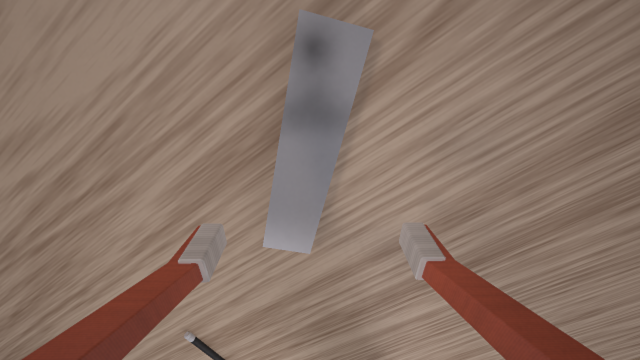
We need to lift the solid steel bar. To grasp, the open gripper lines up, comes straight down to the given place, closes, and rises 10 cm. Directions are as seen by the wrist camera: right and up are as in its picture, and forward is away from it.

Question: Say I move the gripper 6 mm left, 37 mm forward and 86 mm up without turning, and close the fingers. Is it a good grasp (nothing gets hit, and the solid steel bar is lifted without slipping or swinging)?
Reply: No.

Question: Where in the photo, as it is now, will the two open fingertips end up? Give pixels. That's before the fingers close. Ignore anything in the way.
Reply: (240, 76) and (370, 77)
